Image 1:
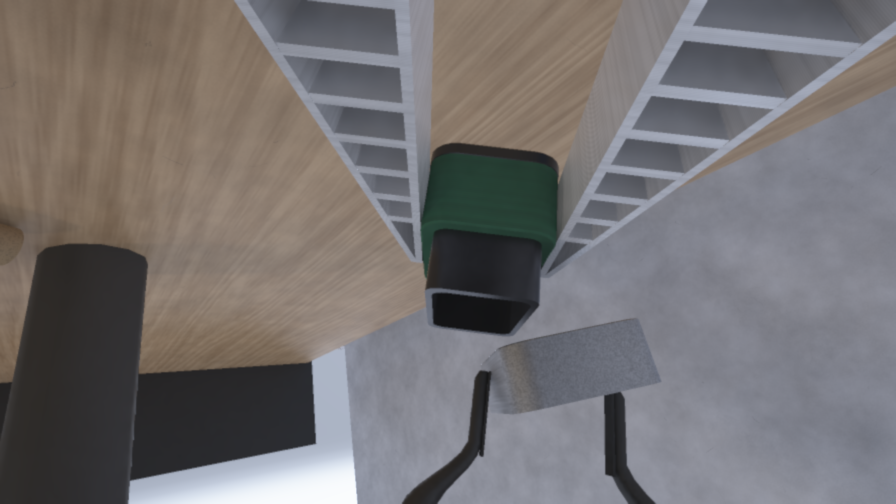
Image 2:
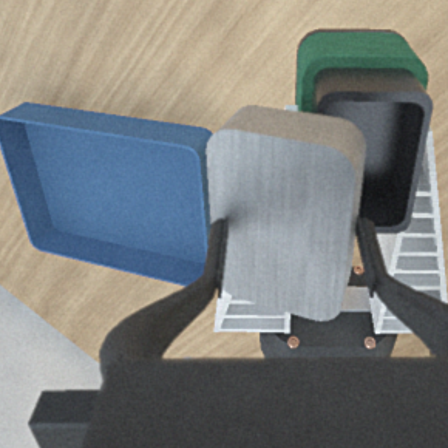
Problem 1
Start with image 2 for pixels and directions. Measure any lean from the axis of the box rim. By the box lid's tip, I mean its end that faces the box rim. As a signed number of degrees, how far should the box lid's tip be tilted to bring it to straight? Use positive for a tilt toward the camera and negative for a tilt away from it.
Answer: +6°
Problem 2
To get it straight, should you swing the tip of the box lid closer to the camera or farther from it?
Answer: closer
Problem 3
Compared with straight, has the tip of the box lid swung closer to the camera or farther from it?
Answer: farther
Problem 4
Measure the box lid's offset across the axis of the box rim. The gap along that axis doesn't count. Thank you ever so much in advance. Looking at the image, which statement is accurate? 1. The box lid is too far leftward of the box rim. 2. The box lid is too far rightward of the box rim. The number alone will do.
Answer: 1
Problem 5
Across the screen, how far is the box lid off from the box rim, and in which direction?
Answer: 21.4 mm to the left
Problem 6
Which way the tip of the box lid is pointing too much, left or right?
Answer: It points too much to the right.
